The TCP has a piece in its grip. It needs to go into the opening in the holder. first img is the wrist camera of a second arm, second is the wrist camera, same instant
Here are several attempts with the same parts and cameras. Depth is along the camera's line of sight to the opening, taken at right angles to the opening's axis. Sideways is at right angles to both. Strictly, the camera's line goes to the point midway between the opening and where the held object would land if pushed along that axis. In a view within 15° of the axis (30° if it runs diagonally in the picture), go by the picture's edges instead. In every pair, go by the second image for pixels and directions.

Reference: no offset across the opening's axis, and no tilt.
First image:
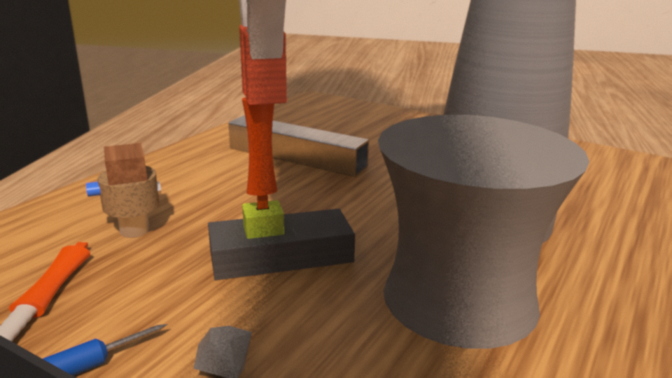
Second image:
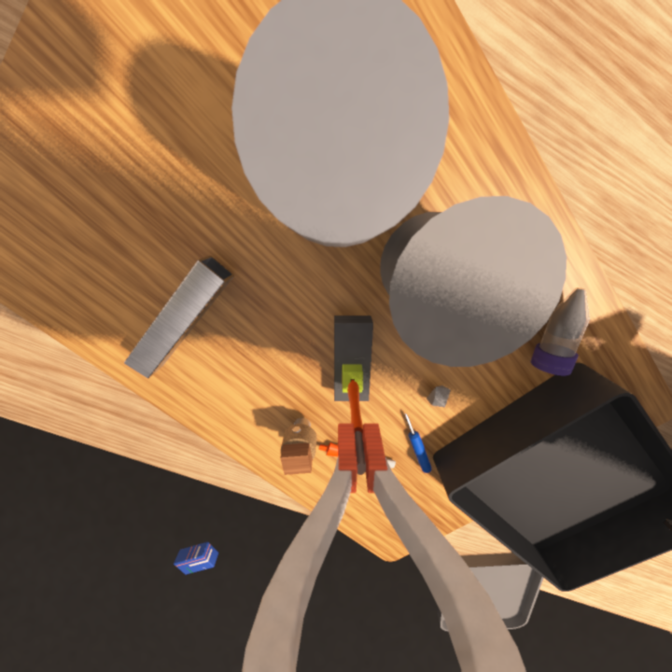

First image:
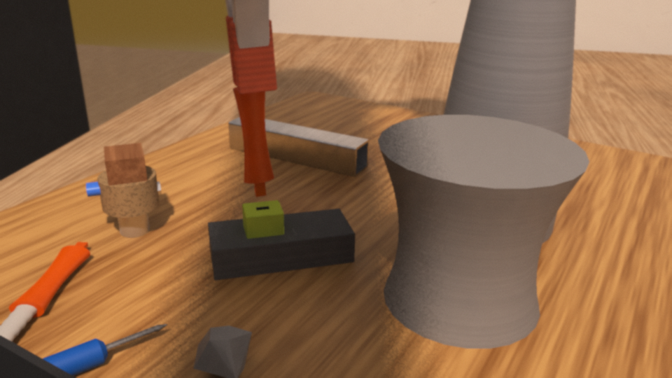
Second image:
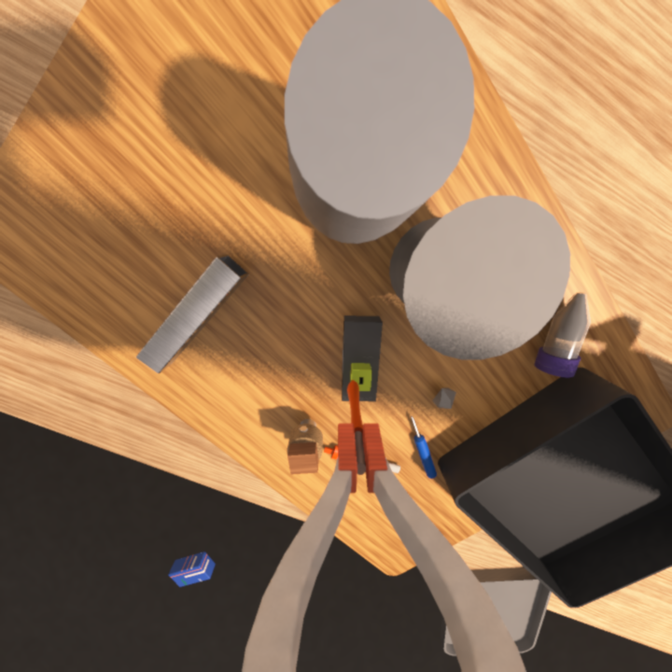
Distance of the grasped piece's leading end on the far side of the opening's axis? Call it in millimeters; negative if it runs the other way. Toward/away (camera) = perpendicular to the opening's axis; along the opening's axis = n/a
-1

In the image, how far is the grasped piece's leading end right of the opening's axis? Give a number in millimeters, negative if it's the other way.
-6

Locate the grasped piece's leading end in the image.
(352, 382)

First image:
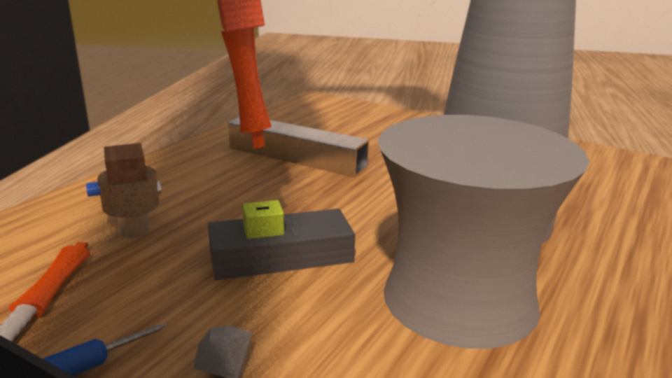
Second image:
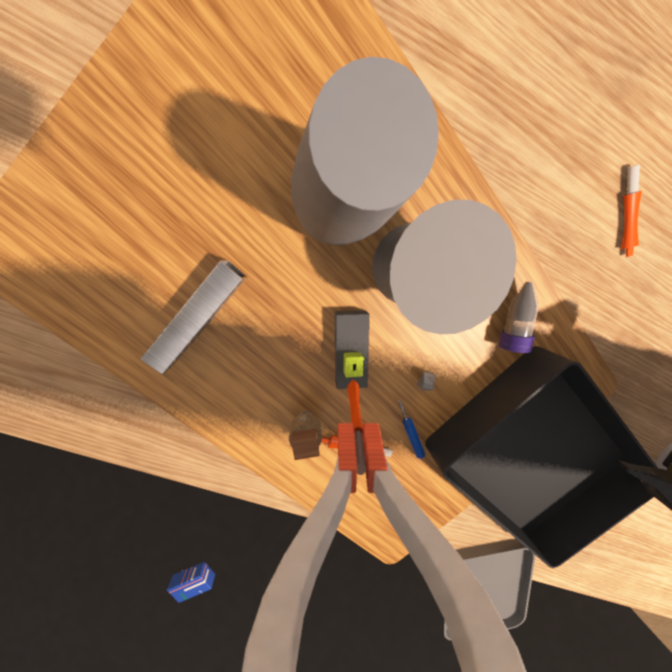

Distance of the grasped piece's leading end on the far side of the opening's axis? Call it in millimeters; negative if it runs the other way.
-2

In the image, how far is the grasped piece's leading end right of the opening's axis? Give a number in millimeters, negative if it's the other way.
-6

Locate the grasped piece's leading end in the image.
(352, 382)
